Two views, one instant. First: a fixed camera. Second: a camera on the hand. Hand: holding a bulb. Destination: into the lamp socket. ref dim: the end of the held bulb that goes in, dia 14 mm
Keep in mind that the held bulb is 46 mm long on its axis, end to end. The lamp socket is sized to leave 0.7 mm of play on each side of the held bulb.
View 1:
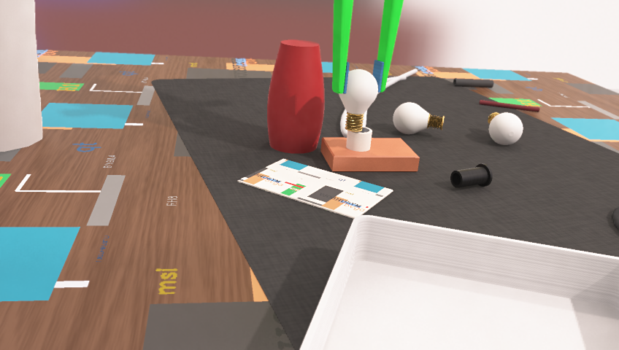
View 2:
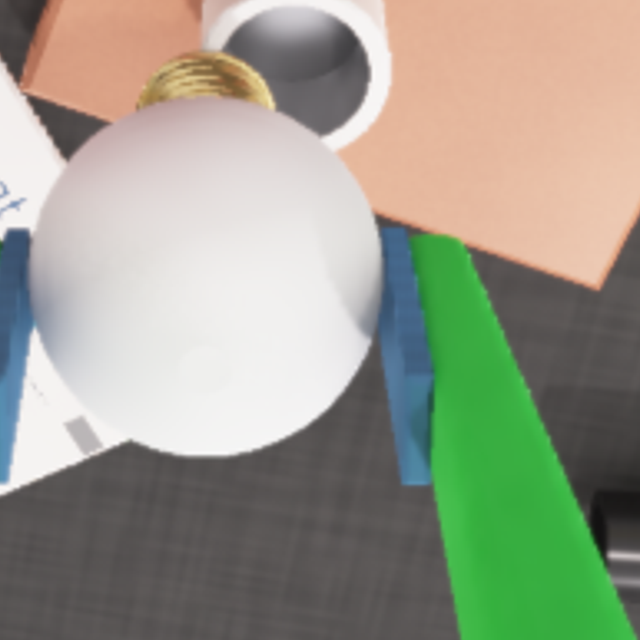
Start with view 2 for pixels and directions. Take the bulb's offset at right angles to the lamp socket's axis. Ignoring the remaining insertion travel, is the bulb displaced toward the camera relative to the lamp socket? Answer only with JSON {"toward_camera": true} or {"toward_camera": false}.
{"toward_camera": false}
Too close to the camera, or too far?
Too far.
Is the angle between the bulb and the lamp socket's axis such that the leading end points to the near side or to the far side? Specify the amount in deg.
2° to the far side
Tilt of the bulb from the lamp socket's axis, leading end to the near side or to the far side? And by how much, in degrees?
2° to the far side
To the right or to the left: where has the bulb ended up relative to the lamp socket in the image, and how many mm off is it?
To the left, 8.7 mm
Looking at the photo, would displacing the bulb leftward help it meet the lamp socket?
No
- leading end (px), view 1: [353, 129]
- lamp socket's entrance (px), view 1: [359, 129]
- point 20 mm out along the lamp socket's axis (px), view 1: [362, 104]
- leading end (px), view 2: [205, 111]
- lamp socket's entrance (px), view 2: [293, 74]
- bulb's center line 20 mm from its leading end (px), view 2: [205, 207]
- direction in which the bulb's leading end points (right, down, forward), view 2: [0.00, -0.33, 0.94]
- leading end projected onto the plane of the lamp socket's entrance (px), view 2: [206, 102]
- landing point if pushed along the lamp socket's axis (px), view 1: [353, 131]
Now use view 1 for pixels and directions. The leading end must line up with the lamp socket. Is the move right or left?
right
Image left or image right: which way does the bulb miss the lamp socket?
Image left
